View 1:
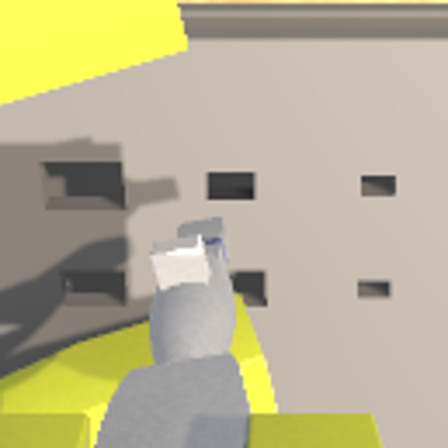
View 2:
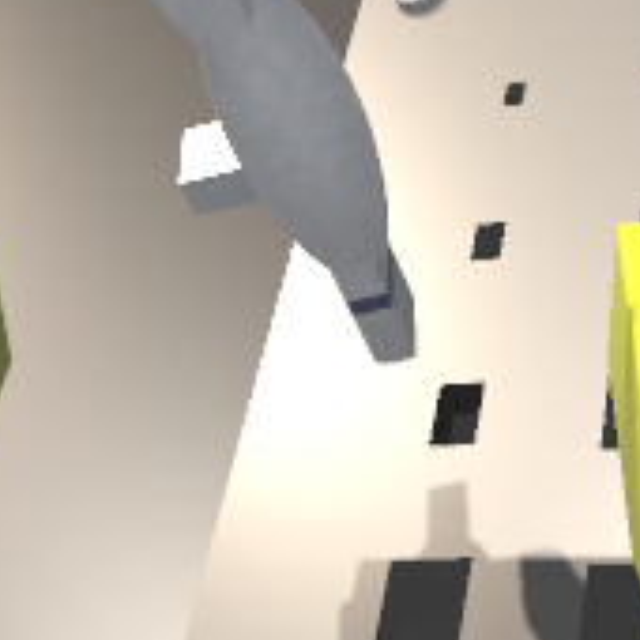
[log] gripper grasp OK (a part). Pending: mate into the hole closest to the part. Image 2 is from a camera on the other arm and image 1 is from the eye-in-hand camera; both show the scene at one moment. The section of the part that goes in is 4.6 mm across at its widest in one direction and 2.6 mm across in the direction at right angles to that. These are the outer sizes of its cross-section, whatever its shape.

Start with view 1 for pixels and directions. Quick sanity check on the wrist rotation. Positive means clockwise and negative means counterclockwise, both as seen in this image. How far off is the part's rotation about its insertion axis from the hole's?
-11°

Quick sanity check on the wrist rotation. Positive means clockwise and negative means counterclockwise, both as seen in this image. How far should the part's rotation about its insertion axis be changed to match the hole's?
11°

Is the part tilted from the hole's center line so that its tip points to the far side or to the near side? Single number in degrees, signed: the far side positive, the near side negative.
0

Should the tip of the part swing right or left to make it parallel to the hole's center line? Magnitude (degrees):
0°
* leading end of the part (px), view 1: [204, 228]
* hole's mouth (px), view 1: [230, 186]
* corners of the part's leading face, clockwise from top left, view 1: [184, 222], [219, 216], [223, 234], [189, 240]
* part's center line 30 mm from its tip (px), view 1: [184, 389]
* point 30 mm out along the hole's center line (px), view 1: [217, 326]
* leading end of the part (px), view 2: [399, 339]
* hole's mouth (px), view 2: [457, 414]
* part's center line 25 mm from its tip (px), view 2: [249, 28]
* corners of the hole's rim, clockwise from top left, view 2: [440, 385], [485, 382], [474, 444], [428, 446]
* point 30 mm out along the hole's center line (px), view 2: [301, 82]
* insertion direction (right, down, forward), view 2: [0.28, 0.63, 0.73]
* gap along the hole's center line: 11 mm
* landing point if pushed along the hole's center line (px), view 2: [449, 441]
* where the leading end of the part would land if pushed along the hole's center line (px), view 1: [209, 184]
